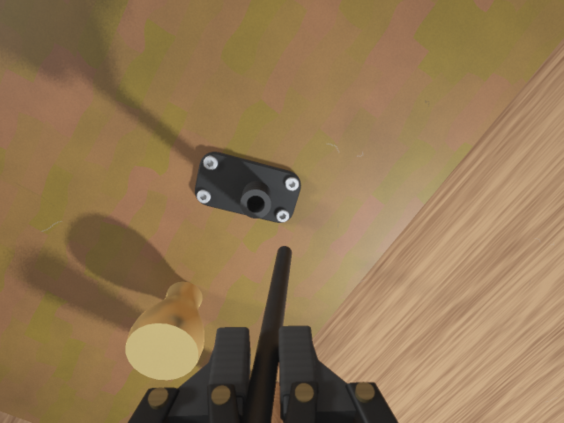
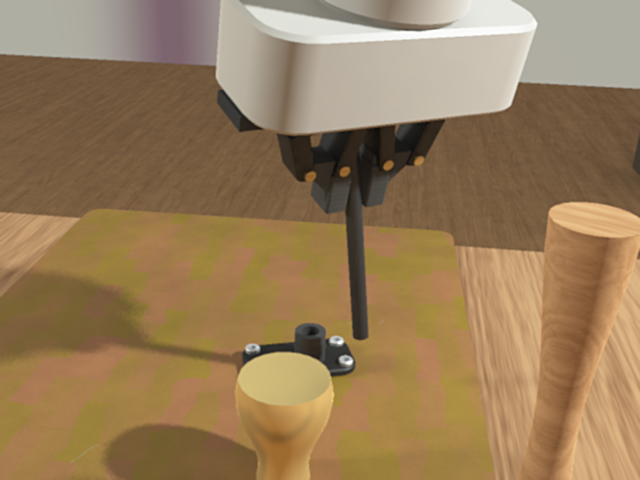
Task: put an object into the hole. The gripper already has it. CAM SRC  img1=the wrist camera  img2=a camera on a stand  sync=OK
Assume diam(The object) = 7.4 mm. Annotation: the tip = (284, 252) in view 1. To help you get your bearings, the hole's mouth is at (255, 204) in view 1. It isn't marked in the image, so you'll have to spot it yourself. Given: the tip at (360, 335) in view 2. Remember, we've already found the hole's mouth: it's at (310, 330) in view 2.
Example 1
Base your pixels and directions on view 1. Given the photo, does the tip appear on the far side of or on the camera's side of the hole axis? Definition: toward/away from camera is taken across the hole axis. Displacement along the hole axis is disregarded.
far side
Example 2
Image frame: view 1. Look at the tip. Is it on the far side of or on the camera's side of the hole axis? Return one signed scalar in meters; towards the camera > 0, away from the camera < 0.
-0.0230
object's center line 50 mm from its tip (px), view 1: (274, 315)
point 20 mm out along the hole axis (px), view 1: (253, 219)
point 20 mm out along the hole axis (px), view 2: (311, 294)
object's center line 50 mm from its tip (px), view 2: (355, 239)
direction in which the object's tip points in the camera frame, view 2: [0.07, 0.89, 0.45]
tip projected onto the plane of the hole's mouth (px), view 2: (359, 347)
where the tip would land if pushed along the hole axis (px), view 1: (284, 246)
